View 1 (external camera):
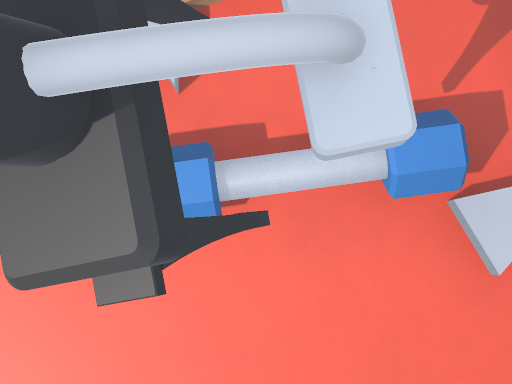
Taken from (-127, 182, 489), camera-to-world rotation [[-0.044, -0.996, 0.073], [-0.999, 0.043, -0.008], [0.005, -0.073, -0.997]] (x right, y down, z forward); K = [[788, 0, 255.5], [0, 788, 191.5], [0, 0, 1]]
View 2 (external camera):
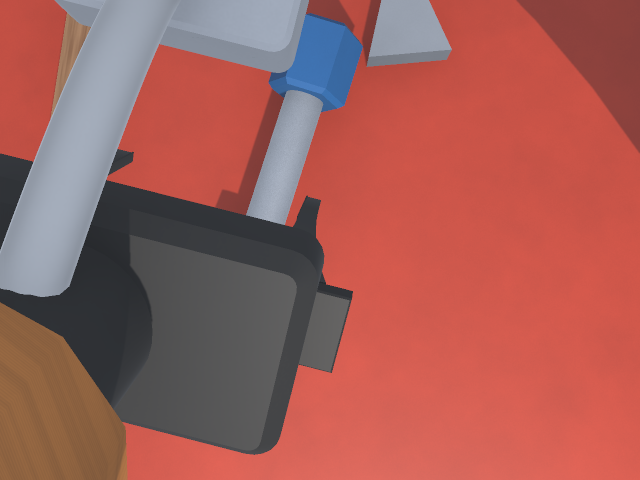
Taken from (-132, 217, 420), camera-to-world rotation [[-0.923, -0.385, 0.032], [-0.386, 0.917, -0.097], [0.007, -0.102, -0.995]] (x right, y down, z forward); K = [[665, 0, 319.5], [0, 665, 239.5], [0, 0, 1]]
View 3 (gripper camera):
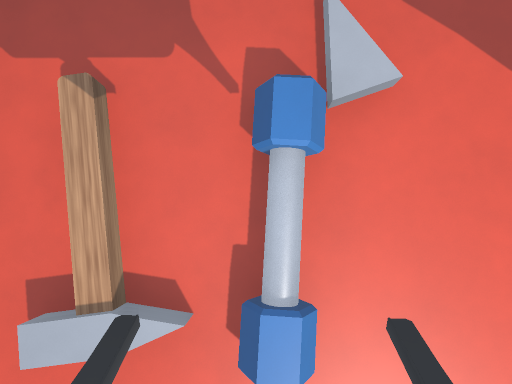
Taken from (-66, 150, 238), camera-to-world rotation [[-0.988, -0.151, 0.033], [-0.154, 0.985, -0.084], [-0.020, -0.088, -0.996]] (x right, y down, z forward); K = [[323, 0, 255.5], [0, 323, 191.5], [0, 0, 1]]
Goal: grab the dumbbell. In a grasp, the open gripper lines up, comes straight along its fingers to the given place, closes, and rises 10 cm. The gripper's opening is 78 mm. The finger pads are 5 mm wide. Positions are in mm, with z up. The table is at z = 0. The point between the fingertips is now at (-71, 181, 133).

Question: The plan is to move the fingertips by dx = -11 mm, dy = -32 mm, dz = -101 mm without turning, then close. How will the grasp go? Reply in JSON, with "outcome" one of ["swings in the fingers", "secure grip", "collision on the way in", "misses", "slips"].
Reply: {"outcome": "slips"}

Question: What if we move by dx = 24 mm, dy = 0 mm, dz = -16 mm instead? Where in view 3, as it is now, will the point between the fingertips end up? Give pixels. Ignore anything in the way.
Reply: (198, 297)

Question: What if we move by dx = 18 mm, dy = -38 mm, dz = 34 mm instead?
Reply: (206, 180)

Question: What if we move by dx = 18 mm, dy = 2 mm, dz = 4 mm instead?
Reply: (202, 322)

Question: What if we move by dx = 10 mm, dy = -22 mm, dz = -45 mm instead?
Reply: (248, 238)

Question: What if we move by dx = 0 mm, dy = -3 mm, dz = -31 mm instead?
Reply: (264, 290)

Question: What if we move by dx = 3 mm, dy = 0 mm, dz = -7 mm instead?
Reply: (252, 313)

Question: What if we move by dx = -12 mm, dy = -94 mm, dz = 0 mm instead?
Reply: (338, 44)
